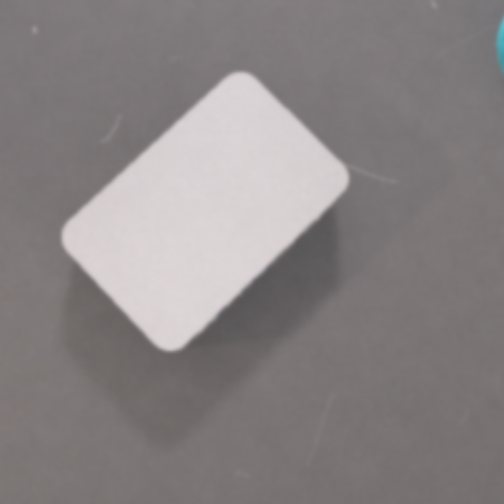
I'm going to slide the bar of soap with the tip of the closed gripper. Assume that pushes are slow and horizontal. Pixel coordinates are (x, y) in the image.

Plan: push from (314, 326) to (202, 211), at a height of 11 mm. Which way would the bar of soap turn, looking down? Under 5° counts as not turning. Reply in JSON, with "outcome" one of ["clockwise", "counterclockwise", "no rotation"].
{"outcome": "no rotation"}
